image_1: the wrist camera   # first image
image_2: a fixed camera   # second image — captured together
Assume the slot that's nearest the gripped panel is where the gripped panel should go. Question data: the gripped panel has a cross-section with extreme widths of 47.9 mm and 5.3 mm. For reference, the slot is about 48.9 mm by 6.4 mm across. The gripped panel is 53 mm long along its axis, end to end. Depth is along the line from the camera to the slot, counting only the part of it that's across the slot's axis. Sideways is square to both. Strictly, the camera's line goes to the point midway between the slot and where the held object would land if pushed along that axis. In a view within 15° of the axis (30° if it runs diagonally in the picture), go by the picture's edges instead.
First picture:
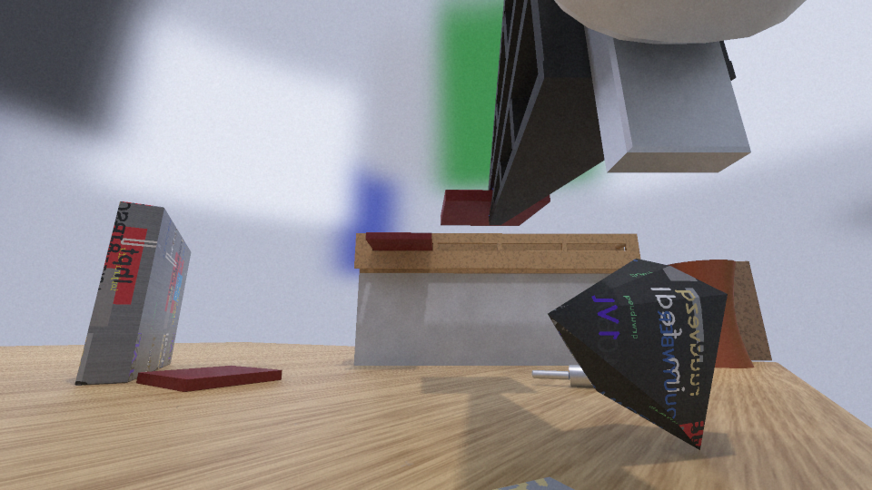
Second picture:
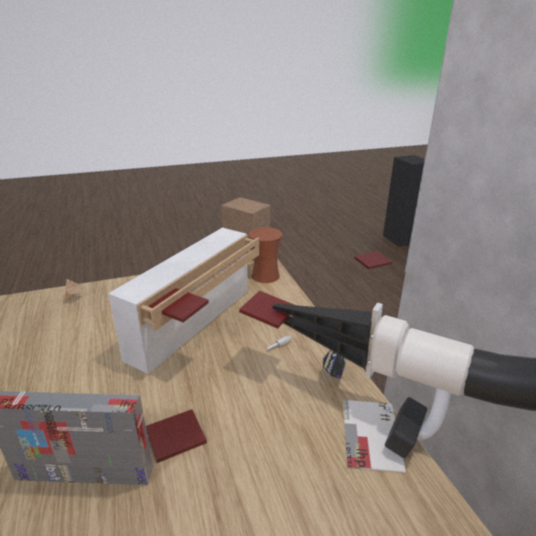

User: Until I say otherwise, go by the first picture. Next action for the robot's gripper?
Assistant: Swing the gripped panel's back end 3 degrees left and 5 degrees away from the camera, pivoting on its leading end. Shift the gripped panel 1 mm left and 2 mm away from the camera. Then guide it straight in.
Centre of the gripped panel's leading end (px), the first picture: (479, 221)
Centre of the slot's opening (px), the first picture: (467, 246)
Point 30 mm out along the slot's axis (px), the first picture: (471, 236)
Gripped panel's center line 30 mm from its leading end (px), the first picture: (488, 208)
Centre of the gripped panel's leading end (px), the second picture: (249, 301)
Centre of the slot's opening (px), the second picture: (202, 284)
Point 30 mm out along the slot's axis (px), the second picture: (221, 290)
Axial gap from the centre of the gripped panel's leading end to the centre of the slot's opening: 72 mm
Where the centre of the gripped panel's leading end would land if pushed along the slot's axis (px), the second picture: (203, 285)
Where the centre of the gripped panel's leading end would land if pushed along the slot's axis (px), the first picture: (468, 249)
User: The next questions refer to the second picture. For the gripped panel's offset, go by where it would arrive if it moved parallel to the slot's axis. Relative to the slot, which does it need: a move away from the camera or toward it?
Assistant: toward
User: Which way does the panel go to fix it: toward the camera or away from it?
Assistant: Toward the camera, 2 mm.
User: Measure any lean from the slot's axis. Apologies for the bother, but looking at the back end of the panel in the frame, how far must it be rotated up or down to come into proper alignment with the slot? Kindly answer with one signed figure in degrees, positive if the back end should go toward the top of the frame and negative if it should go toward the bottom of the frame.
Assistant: +4°
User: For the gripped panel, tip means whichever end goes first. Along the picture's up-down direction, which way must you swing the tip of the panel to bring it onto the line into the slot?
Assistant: Downward
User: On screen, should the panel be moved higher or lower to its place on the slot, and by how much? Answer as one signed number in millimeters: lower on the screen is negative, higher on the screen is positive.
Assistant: +2 mm
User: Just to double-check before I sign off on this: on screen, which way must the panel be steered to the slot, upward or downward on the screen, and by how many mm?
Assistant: Upward, 2 mm
